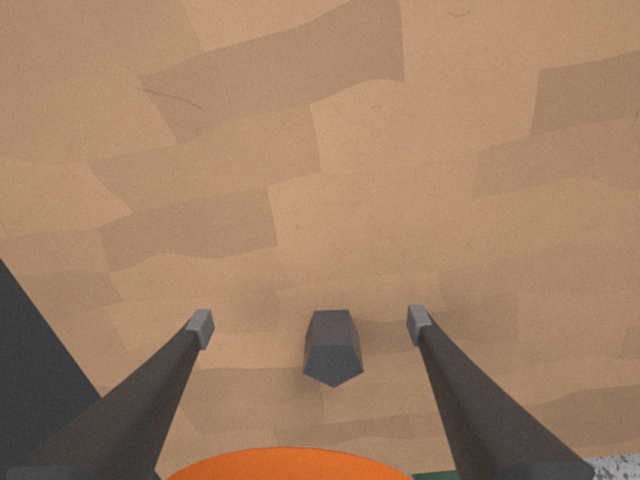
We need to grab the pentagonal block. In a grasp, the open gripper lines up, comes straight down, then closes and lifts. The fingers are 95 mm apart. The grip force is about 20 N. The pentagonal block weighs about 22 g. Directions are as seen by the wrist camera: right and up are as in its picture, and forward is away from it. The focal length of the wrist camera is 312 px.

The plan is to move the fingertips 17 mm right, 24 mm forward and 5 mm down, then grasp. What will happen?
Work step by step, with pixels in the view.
Open fingertips: (257, 316) and (425, 313)
Their height above the table: 18 mm
Way in: clear.
Between the pads: nothing. They close 5 mm to the side of it.
Answer: The fingers miss it, and close on air.
